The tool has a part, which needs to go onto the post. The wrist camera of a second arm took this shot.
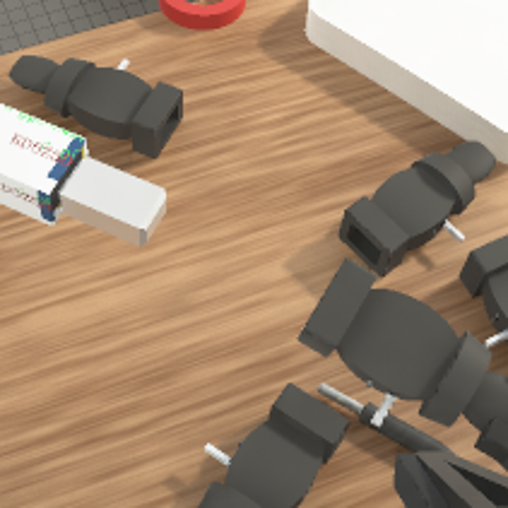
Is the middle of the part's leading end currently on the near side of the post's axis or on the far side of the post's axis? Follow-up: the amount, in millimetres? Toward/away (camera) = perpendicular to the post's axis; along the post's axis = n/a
Hard to tell from this view: somewhere between 3.0 mm to the far side and 14.0 mm to the far side. A closer look or another angle would help.

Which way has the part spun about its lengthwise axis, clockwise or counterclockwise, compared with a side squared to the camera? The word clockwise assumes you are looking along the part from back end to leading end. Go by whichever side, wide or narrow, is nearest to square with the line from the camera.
clockwise

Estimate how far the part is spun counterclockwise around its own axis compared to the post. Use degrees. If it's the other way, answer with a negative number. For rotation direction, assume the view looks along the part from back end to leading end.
17

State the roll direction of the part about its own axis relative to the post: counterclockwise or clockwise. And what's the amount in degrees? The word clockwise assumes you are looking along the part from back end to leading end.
counterclockwise, 17 degrees

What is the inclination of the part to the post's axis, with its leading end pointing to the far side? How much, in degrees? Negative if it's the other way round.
-5

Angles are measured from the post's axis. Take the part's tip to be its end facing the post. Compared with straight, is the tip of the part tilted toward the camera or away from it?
The tip is tilted 5° toward the camera.
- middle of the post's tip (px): x=156, y=220
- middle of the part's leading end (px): x=320, y=299
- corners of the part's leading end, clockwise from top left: x=346, y=255, x=302, y=329, x=295, y=340, x=337, y=270
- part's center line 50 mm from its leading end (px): x=466, y=387
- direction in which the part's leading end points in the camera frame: [-0.84, -0.51, 0.17]
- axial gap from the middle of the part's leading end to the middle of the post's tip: 52.4 mm
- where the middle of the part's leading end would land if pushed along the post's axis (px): x=160, y=229
